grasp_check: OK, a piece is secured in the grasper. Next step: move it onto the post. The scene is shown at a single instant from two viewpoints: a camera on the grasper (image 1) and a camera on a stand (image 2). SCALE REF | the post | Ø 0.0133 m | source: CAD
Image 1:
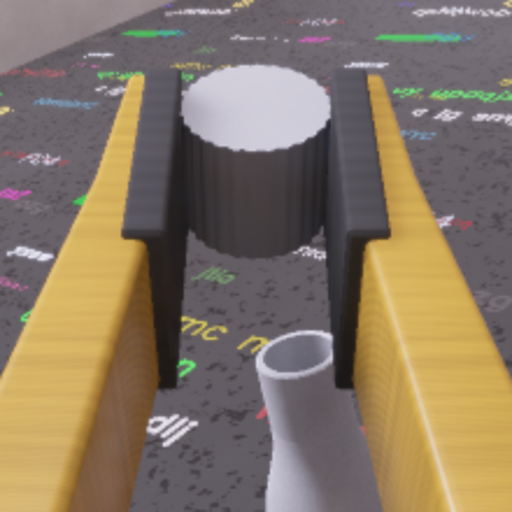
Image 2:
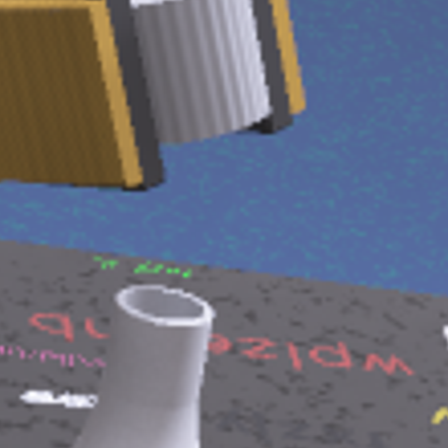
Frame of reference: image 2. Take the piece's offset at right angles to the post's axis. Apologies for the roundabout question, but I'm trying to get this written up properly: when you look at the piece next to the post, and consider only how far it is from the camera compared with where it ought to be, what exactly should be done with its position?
Move it closer to the camera

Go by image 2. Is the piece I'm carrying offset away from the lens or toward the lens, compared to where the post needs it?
It's offset away from the lens.

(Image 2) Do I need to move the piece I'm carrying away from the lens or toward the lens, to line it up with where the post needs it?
I need to move it toward the lens.

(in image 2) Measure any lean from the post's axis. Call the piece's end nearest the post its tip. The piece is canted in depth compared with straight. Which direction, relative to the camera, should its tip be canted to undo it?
Away from the camera

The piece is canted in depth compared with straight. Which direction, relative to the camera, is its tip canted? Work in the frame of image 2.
Toward the camera

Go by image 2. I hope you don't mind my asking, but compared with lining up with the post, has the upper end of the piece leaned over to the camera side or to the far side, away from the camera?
Far side

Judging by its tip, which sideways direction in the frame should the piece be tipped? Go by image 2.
Left

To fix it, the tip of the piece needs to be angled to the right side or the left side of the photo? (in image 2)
It needs to be angled to the left side.

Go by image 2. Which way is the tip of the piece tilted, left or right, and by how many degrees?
Right, 20.5 degrees
